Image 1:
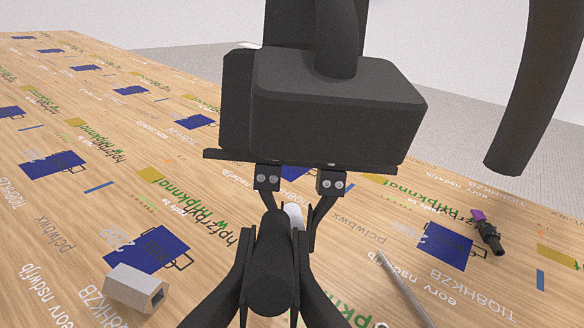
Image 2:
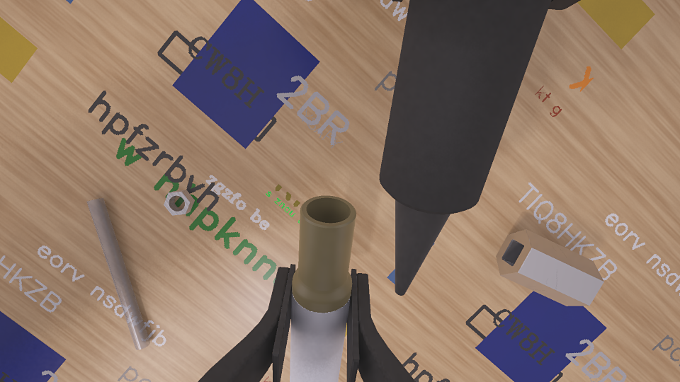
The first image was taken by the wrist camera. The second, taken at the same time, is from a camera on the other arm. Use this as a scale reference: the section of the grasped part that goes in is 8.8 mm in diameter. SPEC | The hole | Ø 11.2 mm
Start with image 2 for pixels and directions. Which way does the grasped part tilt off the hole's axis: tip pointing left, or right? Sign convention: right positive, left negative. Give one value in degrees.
0
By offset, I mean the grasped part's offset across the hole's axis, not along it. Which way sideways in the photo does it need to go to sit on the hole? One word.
left
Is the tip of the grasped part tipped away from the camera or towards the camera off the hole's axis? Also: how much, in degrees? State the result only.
0°
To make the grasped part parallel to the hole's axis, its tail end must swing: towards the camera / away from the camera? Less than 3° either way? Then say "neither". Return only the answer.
neither
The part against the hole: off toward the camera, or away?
toward the camera
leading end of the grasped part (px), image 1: (276, 209)
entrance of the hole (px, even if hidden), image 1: (295, 260)
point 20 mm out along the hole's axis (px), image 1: (297, 278)
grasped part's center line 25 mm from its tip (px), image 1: (275, 225)
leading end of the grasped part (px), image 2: (400, 291)
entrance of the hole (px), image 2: (328, 209)
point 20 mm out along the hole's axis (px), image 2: (334, 136)
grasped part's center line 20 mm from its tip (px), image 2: (426, 192)
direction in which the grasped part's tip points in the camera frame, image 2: [-0.09, 0.85, 0.52]
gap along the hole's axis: 5.1 mm
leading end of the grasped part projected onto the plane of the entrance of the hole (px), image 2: (395, 311)
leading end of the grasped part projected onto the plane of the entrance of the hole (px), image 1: (276, 206)
